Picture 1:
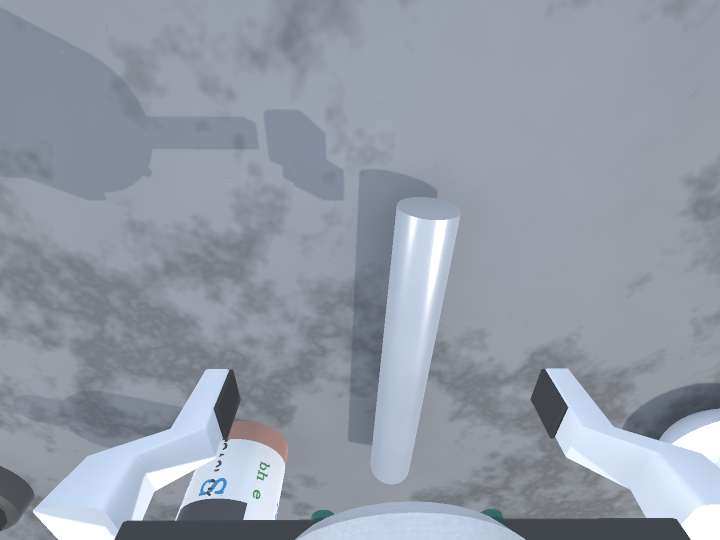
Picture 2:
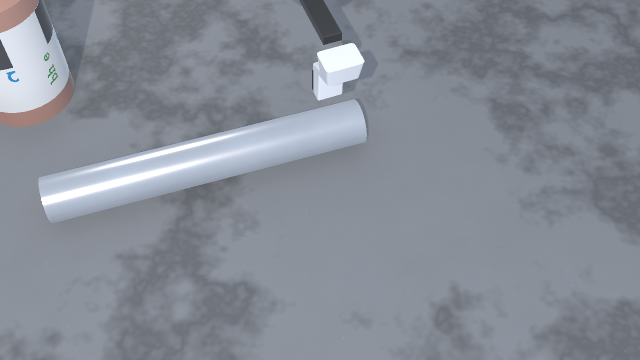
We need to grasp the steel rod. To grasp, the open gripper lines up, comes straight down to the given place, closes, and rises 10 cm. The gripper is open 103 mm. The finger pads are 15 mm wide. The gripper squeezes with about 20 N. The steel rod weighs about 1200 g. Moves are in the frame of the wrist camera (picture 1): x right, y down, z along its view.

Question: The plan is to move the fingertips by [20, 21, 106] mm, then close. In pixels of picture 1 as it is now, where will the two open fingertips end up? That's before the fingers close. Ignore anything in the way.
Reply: [325, 363] and [485, 363]

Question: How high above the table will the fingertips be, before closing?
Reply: 10 mm

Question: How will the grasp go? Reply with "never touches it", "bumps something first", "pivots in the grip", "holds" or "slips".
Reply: holds
